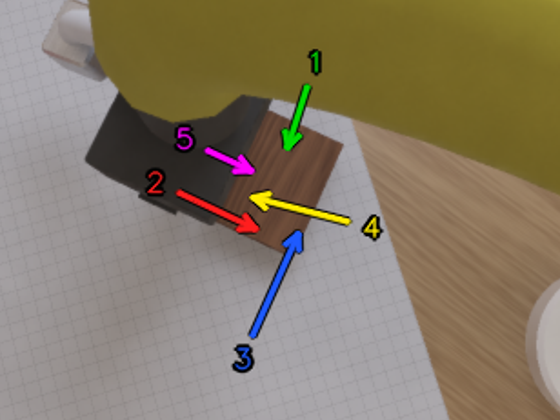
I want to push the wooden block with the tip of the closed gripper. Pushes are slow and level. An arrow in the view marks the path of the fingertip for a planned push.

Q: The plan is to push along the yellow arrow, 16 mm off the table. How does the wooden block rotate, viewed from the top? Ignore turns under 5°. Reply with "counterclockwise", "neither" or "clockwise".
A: clockwise
